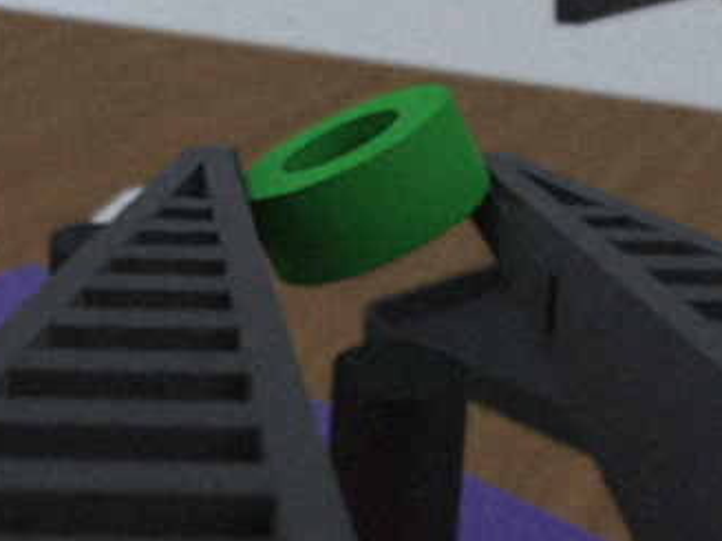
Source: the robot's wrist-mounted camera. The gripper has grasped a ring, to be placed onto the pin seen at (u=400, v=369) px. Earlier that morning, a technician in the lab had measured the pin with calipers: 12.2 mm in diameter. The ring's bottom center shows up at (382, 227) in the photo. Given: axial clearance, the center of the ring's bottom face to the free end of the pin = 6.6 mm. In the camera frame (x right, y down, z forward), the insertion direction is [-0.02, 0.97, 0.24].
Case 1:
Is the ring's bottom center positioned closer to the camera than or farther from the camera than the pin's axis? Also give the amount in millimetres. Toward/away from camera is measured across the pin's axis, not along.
Farther, 19.1 mm

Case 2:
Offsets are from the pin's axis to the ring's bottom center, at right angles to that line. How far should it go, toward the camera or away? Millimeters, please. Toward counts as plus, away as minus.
+19.1 mm

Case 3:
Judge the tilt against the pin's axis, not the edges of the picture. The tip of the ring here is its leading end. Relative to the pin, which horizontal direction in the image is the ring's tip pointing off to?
Right

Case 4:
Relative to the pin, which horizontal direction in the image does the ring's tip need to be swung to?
Left

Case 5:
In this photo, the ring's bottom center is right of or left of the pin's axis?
Left

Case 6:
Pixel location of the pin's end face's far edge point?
(402, 342)

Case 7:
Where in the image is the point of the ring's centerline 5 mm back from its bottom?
(361, 184)

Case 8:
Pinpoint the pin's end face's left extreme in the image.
(332, 363)

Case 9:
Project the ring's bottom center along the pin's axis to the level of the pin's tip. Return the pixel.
(379, 289)
